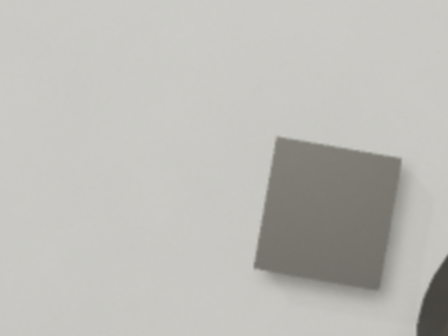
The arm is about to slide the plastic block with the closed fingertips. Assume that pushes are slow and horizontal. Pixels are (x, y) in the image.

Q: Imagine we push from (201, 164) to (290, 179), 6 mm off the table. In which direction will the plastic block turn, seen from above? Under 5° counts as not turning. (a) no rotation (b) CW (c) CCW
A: b

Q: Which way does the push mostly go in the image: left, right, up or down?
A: right
